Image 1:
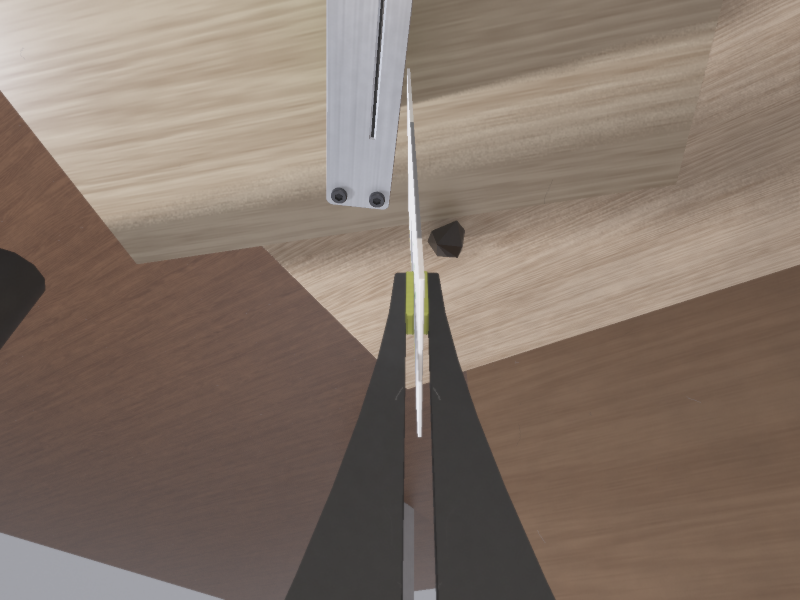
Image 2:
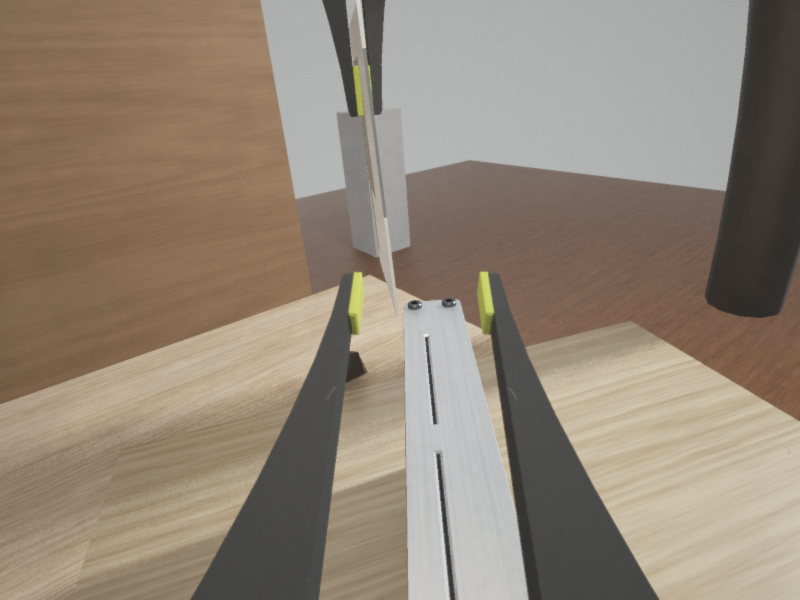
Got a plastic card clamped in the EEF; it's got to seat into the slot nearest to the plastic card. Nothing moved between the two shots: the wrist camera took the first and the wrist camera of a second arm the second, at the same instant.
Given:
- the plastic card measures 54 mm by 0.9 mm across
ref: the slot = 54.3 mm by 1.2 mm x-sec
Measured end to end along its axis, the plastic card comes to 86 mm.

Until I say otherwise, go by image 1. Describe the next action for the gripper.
Twist the plastic card 7.9° clockwise, as seen from its tail end. Move the plastic card 12 mm left and 17 mm toward the camera. Then guide it straight in.
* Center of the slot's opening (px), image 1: (378, 63)
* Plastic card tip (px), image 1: (409, 154)
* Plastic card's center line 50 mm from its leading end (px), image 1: (414, 256)
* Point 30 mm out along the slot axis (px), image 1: (372, 99)
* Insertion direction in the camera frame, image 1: [0.02, -0.71, 0.70]
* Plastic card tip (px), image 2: (388, 285)
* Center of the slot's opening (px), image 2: (429, 372)
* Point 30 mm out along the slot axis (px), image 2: (425, 298)
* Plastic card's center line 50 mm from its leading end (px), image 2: (370, 144)
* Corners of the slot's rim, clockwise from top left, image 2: (424, 336), (427, 336), (436, 420), (432, 421)
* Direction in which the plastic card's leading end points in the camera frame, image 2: [0.11, 0.90, 0.42]
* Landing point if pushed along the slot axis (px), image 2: (394, 350)
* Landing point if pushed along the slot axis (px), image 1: (409, 116)
